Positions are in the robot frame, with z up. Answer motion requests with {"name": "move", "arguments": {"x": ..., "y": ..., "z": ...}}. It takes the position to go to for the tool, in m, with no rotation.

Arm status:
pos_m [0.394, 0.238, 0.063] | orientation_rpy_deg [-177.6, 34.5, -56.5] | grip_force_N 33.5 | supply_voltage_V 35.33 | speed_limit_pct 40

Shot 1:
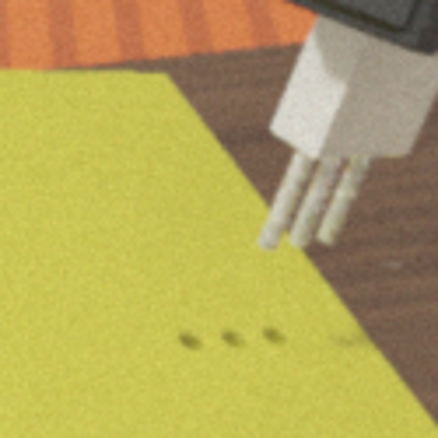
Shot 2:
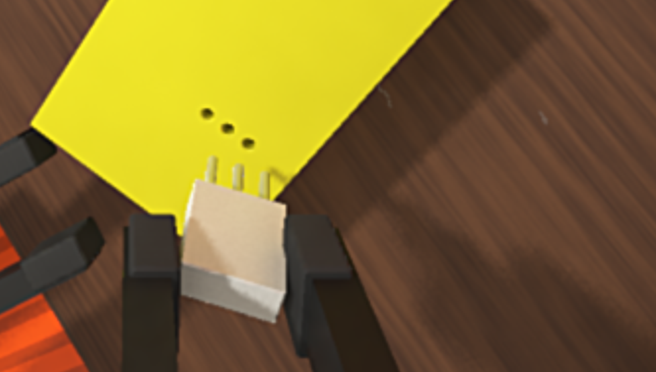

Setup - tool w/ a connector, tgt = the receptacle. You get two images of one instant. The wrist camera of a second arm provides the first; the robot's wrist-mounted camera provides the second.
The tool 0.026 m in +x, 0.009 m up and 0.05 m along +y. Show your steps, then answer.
Now at [0.394, 0.238, 0.063]
Move by [0.026, 0.050, 0.009]
x: 0.394 + 0.026 = 0.420
y: 0.238 + 0.050 = 0.288
z: 0.063 + 0.009 = 0.072
So: {"name": "move", "arguments": {"x": 0.420, "y": 0.288, "z": 0.072}}
